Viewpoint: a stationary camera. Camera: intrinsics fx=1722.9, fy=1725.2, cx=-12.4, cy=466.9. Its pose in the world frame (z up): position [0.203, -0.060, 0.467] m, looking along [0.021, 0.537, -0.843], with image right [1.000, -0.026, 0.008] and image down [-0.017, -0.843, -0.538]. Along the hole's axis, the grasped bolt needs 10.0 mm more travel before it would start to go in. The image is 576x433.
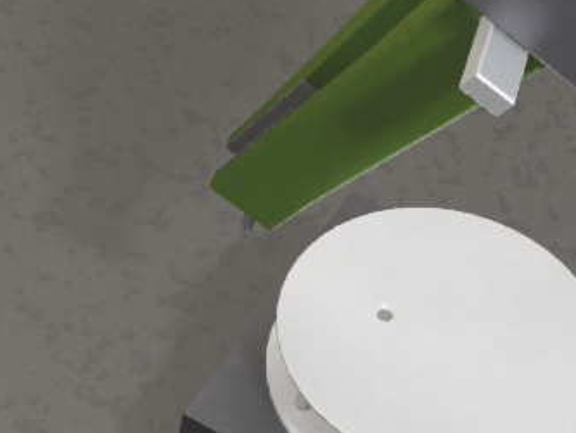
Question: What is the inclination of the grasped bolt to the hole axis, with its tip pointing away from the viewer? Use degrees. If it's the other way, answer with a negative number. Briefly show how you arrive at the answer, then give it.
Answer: If it were straight, the grasped bolt would be seen about 41° from end-on
It's seen about 38° from end-on
Its back end leans 41 - 38 = 3° toward the viewer, so its tip points away from the viewer
Answer: 3
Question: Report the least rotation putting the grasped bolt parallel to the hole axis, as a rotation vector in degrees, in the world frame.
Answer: [-3, 3, 0]
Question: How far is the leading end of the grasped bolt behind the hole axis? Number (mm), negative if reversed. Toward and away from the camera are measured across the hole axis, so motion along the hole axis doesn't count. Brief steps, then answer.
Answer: Tip at x=245, y=232, hole at x=385, y=313
Gap along the axis ≈ 10.0 mm
Pushed straight in, it lands at x=241, y=254
Its miss has a component of 23.0 px away from the viewer
Scale that way ≈ 2.7 px/mm
Offset = 23.0 / 2.7 = 8.5 mm
Answer: 8.5
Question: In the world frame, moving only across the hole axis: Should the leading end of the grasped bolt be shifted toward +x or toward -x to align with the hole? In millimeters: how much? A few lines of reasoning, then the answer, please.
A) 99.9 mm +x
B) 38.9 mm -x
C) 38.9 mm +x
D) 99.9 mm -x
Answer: Move to the right ≈ 43.8 mm, along [0.95, -0.32, 0.00]
Move away from the viewer ≈ -8.5 mm, along [0.32, 0.95, 0.00]
x: 43.8 × 0.95 + -8.5 × 0.32 = 38.9 mm
Answer: C
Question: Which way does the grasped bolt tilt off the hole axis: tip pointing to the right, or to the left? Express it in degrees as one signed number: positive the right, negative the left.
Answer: 2
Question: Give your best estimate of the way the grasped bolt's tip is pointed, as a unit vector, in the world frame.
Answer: [0.05, 0.05, -1.00]
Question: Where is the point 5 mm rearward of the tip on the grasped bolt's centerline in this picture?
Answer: x=247, y=221
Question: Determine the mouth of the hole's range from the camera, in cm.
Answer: 50.4 cm
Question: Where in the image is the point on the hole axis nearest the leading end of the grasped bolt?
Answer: x=392, y=291
